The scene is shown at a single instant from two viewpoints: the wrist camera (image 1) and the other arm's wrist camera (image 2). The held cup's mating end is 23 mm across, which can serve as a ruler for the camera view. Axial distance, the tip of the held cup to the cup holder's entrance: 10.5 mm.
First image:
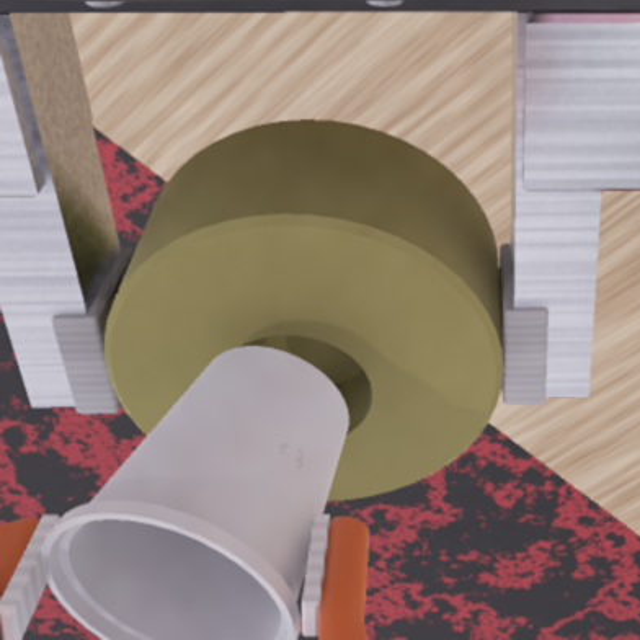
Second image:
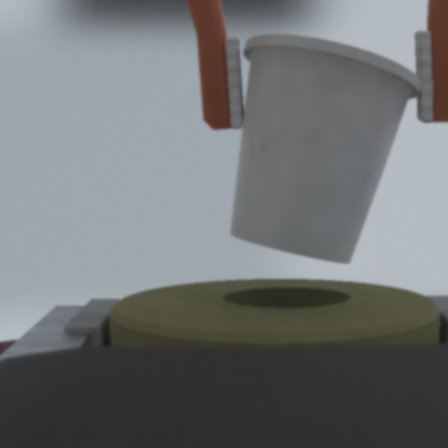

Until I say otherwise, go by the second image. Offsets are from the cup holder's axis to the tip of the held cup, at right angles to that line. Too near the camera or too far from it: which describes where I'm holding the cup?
Too near the camera.

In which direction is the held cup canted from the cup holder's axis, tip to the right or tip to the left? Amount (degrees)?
14° left

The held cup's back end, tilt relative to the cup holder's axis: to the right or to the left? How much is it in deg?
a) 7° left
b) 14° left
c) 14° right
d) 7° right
c
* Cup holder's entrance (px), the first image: [293, 393]
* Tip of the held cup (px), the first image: [276, 403]
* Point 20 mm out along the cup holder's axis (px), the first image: [276, 489]
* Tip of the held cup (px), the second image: [290, 247]
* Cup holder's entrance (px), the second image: [286, 296]
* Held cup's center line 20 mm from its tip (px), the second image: [314, 143]
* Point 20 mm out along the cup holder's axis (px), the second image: [286, 196]
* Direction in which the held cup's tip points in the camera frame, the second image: [-0.23, 0.96, 0.15]
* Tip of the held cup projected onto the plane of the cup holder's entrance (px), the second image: [290, 303]
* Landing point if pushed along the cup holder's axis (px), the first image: [285, 356]
